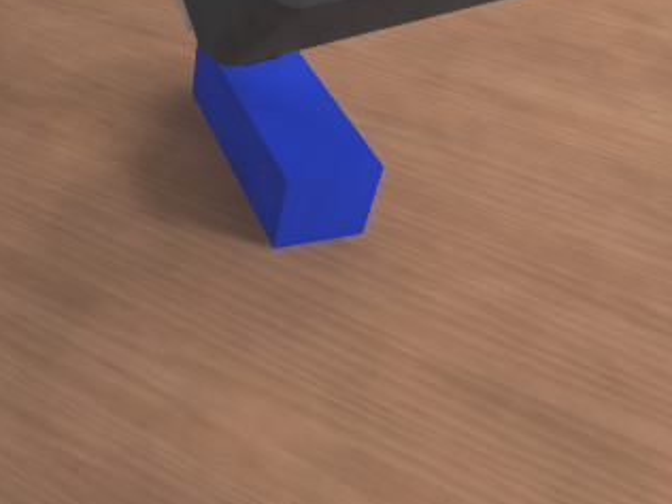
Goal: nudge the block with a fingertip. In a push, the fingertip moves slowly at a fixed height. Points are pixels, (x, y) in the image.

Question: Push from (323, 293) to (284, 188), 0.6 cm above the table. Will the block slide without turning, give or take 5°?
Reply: Yes.
